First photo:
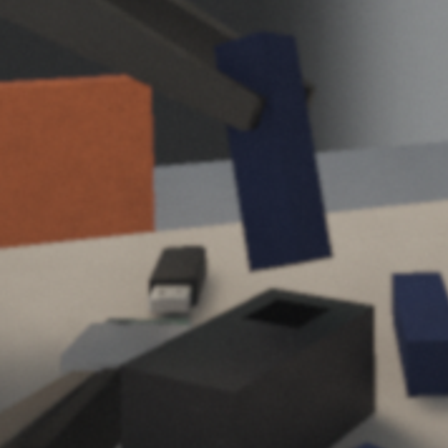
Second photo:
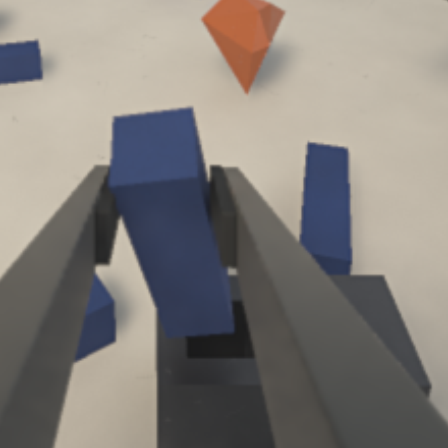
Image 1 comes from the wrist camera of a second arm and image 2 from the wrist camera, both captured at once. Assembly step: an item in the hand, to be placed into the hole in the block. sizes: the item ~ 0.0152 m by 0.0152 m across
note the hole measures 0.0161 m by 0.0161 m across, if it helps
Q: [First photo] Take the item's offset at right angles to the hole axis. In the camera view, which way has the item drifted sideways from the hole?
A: To the right
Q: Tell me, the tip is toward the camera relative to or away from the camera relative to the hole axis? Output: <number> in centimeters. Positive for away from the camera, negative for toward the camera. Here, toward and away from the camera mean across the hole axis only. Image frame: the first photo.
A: 0.54
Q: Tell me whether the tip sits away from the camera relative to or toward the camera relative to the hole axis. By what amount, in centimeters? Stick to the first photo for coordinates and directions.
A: Away, 0.54 cm
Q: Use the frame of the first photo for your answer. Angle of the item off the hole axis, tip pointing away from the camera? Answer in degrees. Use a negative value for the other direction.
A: -18
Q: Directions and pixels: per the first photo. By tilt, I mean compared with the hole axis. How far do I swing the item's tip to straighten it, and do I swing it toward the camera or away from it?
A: 18°, away from the camera
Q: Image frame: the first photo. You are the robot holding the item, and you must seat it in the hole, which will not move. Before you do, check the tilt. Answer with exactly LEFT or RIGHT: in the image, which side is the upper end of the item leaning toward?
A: LEFT
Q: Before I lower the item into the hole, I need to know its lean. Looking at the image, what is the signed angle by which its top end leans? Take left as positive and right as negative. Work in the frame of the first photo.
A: 8°
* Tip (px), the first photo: (291, 265)
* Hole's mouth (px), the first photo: (287, 313)
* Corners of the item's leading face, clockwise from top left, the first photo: (249, 272), (299, 263), (333, 257), (285, 267)
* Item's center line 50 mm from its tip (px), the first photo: (259, 70)
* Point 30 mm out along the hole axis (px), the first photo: (284, 193)
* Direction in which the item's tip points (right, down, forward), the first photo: [0.18, 0.96, -0.20]
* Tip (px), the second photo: (198, 300)
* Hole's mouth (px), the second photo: (218, 327)
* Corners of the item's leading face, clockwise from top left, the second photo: (165, 271), (227, 265), (234, 332), (166, 337)
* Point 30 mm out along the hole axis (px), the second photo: (223, 227)
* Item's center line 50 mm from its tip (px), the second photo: (160, 171)
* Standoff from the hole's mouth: 1.04 cm
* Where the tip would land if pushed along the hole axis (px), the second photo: (197, 334)
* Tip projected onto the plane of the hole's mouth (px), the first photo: (292, 305)
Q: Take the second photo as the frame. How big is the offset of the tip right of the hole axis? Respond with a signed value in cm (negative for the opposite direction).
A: -0.50
